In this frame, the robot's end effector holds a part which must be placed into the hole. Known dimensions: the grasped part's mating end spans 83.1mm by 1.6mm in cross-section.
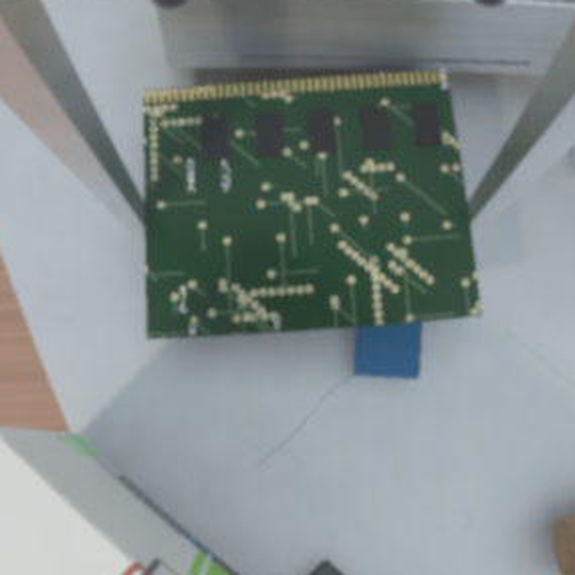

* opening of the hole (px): [391, 59]
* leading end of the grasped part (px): [295, 79]
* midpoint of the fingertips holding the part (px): [307, 220]
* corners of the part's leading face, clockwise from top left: [150, 89], [439, 69], [438, 72], [151, 91]
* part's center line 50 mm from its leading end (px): [311, 261]
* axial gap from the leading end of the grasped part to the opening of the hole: 8 mm
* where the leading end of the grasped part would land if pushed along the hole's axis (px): [295, 54]
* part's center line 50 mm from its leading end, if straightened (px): [297, 260]
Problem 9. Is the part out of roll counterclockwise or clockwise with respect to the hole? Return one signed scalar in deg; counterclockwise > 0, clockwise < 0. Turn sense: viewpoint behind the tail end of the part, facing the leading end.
3
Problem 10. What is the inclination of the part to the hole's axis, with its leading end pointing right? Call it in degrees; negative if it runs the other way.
-4
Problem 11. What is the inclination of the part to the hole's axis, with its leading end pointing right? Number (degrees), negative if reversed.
-4
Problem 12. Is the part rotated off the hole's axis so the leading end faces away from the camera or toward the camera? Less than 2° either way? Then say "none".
none
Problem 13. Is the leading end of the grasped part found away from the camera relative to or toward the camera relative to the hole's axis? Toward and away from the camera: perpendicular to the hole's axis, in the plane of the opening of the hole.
toward
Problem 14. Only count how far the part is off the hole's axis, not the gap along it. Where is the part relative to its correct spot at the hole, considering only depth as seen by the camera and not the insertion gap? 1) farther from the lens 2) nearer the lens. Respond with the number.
2
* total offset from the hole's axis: 27 mm
